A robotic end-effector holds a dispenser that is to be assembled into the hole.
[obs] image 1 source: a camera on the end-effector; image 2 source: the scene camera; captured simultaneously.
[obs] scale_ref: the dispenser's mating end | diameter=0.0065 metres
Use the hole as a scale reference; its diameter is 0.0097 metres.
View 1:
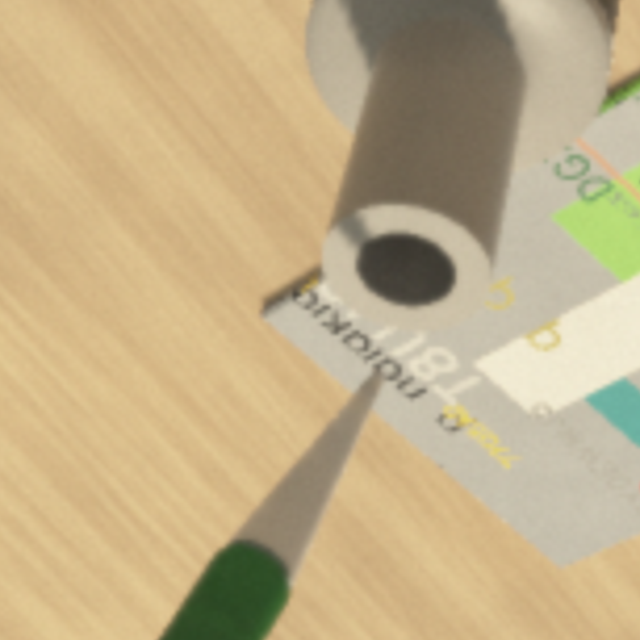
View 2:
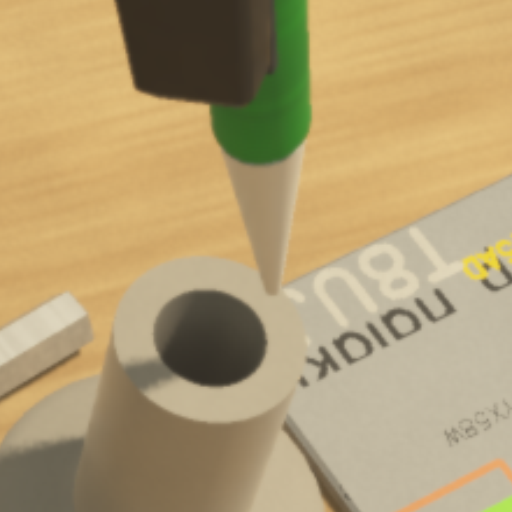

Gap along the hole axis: 10.5 mm
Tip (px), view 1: [379, 375]
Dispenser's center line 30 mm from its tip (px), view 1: [247, 584]
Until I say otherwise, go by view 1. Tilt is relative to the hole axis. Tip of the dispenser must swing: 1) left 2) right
1
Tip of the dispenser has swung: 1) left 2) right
2
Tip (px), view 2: [272, 288]
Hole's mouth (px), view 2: [210, 337]
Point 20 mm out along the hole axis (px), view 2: [251, 203]
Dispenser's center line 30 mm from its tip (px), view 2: [260, 115]
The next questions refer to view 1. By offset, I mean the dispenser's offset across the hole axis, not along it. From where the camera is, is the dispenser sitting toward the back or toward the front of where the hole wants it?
back
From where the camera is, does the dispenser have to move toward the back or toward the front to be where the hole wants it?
front
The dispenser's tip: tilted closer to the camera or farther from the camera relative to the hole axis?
Farther
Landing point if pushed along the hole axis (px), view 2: [250, 355]
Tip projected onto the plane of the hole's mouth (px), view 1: [397, 295]
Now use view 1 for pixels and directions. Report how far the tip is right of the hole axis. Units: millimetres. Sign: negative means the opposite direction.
-0.2
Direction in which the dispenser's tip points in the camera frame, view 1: [0.42, -0.43, 0.80]
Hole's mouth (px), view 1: [405, 269]
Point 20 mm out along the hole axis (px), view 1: [369, 427]
